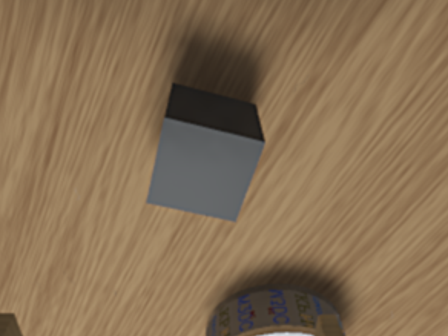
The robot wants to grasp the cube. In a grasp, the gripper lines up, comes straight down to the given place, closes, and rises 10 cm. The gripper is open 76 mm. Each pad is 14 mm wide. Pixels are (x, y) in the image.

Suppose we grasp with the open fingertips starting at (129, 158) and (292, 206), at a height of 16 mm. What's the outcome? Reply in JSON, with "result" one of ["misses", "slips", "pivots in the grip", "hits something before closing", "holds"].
{"result": "holds"}
